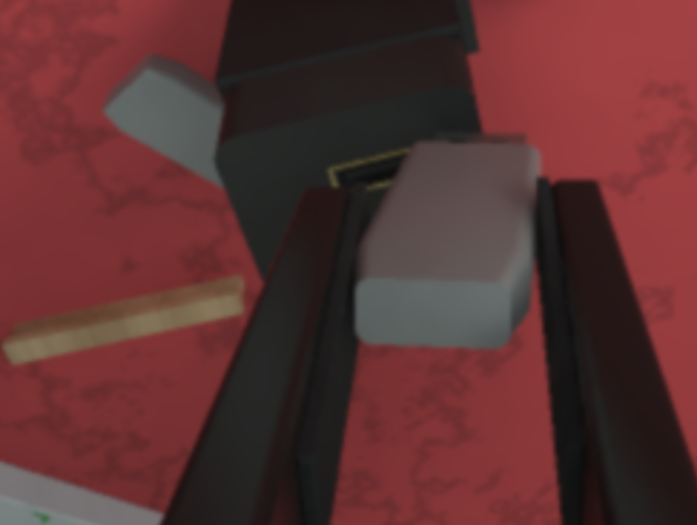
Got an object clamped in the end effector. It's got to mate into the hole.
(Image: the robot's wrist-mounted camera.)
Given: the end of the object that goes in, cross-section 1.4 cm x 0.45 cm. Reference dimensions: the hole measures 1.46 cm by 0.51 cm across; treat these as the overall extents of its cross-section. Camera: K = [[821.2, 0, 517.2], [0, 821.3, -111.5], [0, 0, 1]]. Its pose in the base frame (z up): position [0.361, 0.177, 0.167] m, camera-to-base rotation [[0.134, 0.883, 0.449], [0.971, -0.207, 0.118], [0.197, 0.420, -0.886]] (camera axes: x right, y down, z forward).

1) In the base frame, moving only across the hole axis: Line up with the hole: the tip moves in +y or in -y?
-y
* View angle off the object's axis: 22°
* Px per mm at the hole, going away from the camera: 4.8
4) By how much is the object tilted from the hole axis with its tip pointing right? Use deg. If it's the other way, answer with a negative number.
13
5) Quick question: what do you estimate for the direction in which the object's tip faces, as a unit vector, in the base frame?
[0.41, 0.19, -0.89]
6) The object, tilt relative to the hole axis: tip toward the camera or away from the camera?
Away
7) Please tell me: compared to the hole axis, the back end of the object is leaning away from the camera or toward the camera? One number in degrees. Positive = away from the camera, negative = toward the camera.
-24
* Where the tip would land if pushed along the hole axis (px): x=478, y=130
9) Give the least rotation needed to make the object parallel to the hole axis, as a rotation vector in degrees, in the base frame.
[-12, 24, 0]
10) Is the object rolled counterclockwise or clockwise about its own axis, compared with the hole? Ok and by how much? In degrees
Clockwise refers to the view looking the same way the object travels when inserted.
Clockwise, 9°
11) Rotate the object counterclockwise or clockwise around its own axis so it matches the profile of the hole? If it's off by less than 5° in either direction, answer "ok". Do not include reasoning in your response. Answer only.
Counterclockwise
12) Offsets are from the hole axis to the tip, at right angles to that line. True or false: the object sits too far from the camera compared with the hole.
False
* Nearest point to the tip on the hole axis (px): x=383, y=187
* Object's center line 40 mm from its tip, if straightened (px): x=539, y=399
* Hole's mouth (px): x=382, y=170
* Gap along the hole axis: 3.6 mm
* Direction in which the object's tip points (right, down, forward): [0.07, -0.06, 1.00]
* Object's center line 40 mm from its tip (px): x=440, y=287
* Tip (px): x=481, y=146
